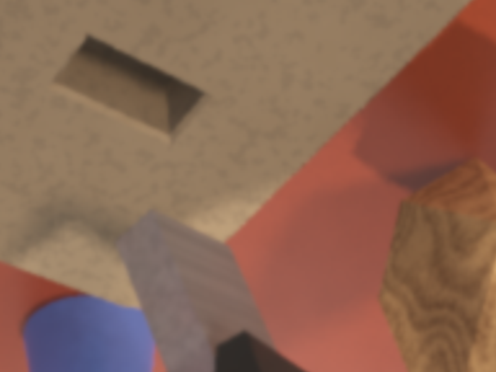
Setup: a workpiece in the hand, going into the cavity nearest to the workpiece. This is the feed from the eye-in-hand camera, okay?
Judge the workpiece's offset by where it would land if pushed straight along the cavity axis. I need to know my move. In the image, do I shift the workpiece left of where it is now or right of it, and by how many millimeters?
Left of it, 4.1 mm

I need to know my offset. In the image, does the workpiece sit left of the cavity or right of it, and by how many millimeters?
Right of it, 4.1 mm

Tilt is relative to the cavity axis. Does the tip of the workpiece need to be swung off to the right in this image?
Yes.

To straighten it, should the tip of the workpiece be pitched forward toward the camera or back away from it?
The tip should be pitched back away from the camera.

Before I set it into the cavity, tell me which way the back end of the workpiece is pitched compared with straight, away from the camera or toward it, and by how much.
Away from the camera by 5°

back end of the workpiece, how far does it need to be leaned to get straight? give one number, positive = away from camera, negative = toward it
-5°

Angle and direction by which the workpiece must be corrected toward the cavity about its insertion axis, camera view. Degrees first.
14° counterclockwise

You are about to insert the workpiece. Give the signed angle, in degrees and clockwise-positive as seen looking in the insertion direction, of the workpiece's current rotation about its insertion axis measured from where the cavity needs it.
+14°

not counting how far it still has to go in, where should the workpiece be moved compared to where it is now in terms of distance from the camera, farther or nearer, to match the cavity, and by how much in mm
nearer, 5.0 mm

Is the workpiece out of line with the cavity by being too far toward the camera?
No

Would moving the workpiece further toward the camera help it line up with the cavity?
Yes
